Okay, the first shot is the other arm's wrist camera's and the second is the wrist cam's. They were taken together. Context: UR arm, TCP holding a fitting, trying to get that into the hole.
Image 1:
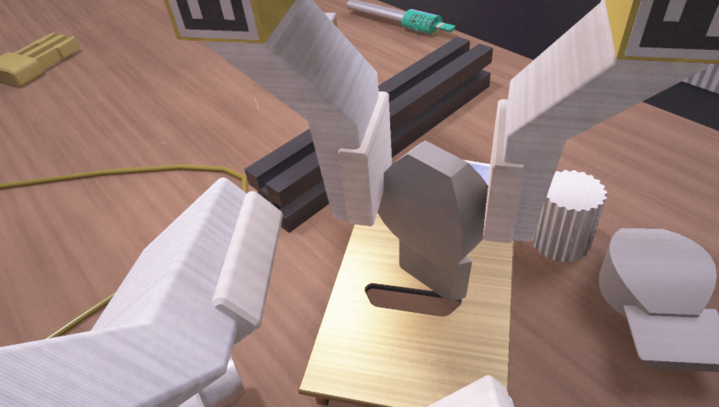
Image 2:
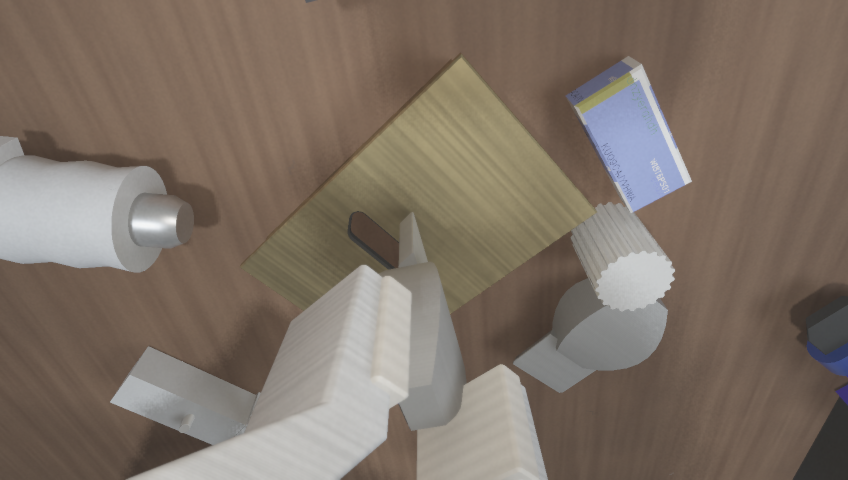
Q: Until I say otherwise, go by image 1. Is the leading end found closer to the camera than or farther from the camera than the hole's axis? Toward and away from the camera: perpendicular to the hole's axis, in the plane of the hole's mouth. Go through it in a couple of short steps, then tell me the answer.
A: Image 1: leading end at (427, 279), hole at (411, 299)
Image 2: leading end at (416, 249), hole at (388, 251)
Let g be the gap along the axis, d the offset away from image 1's camera, and s the offset to the right in image 1
s ≈ 4.8 mm
In image 1 it looks 5.5 mm out along the axis: 0.59 g + 0.81 d - 0.02 s = 5.5
In image 2 it looks -1.2 mm out along the axis: 0.58 g - 0.71 d + 0.41 s = -1.2
Solving: g = 1.6 mm, d = 5.8 mm
Final answer: Farther

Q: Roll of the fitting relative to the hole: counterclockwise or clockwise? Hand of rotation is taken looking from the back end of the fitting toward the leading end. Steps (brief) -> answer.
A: Across its leading end, its midline runs from (398, 260) to (459, 301)
Matched to the hole, that would run from (390, 273) to (466, 286)
So it's rolled about 30° clockwise
Final answer: Clockwise

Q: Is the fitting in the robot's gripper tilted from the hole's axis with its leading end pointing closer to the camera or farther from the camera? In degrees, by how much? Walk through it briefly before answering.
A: If it were straight, the fitting would be seen about 38° from end-on
It's seen about 37° from end-on
Its back end leans 38 - 37 = 1° closer to the camera, so its leading end points farther from the camera
Final answer: 1° farther

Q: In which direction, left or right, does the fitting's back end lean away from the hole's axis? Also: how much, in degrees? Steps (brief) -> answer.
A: Leading end at (427, 279)
30 mm back along its center line: (433, 206)
If it were straight, that would be at (427, 204)
The difference has a component of 5.8 px right
At about 4.06 px/mm, that's 5.8 / 4.06 = 1.4 mm
Its back end leans asin(1.4 / 30) = 3° that way, so its leading end points left
Final answer: 3° right
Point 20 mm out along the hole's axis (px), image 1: (409, 253)
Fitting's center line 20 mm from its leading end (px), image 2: (418, 305)
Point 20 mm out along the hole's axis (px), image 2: (382, 303)
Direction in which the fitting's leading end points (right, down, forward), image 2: [-0.03, -0.59, 0.81]
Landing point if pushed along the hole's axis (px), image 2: (416, 246)
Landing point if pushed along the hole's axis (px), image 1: (427, 283)

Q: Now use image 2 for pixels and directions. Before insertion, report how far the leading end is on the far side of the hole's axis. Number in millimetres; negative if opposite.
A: -2.2

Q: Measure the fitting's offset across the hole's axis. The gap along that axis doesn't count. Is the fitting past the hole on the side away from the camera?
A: No
